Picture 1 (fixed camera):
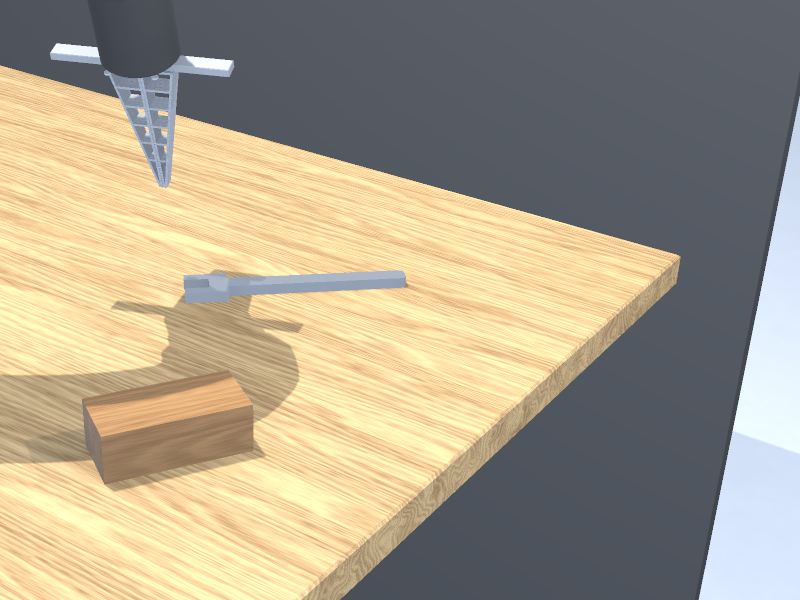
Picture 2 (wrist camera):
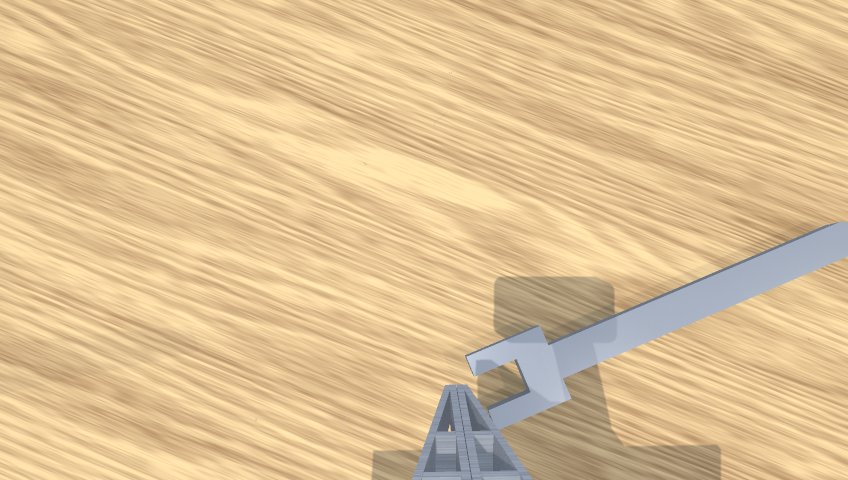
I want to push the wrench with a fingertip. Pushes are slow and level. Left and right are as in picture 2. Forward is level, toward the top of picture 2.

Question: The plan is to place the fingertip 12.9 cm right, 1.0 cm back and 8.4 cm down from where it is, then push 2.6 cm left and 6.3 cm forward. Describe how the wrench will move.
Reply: It slides, and turns counterclockwise by about 25° (seen from above).
